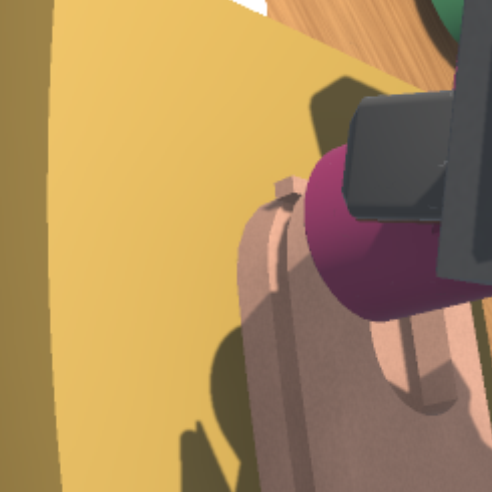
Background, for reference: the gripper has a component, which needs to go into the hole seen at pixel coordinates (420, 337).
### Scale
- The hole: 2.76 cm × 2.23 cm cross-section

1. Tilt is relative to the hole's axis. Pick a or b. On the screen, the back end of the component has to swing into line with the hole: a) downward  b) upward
b
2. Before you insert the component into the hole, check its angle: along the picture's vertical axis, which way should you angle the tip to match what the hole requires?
Down
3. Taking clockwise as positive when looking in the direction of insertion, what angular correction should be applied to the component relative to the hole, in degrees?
-22°
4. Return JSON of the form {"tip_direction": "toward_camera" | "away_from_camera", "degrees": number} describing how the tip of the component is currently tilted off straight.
{"tip_direction": "away_from_camera", "degrees": 3}
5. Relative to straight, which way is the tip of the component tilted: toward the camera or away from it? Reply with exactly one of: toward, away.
away
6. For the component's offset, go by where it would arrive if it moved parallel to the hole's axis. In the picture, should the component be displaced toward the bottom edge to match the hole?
Yes
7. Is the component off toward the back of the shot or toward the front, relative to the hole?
Toward the front
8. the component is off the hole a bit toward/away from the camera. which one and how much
toward, 30 mm
